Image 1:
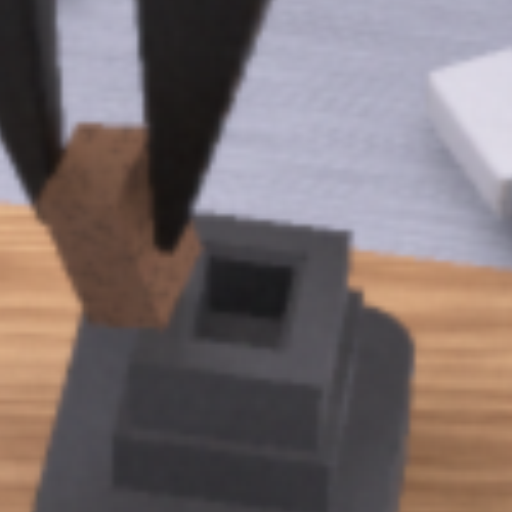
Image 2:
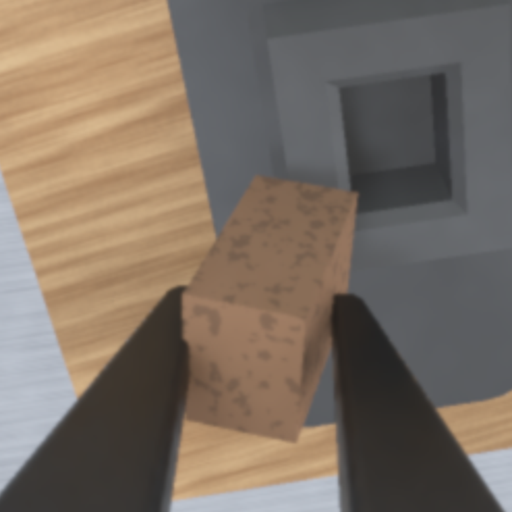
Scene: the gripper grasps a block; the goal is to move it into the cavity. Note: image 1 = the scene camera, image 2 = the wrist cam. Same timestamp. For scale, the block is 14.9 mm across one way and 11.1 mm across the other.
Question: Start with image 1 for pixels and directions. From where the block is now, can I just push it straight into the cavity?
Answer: Not yet. Swing the block's rear end 18 deg to the right and 2 deg nearer to the camera, pivoting on its leading end. Roll it 11 deg anticlockwise, as seen from its rear end. Shift the block 13.1 mm to the right and 4.8 mm further from the camera. Then push it straight in.
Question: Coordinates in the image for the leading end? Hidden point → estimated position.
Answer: [145, 287]
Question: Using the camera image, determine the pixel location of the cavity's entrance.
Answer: [243, 295]
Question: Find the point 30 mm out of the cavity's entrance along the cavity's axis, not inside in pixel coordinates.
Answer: [250, 134]
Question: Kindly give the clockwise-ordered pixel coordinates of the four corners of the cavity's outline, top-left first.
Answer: [208, 249], [295, 260], [278, 342], [190, 331]
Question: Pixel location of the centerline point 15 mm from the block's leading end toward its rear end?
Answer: [112, 206]
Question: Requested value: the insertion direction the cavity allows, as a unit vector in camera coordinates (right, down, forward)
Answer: [-0.05, 0.69, 0.72]
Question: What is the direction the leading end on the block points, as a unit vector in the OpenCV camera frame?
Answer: [0.26, 0.69, 0.67]
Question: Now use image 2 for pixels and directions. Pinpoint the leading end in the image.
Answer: [302, 243]
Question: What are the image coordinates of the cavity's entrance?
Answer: [399, 151]
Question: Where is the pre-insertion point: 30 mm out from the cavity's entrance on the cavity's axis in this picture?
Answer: [454, 295]
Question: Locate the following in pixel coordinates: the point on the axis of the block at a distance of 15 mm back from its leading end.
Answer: [265, 322]
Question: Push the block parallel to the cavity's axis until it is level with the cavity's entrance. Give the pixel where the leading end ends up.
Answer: [299, 218]
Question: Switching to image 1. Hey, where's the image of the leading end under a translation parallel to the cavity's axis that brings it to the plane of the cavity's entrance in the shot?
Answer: [145, 317]
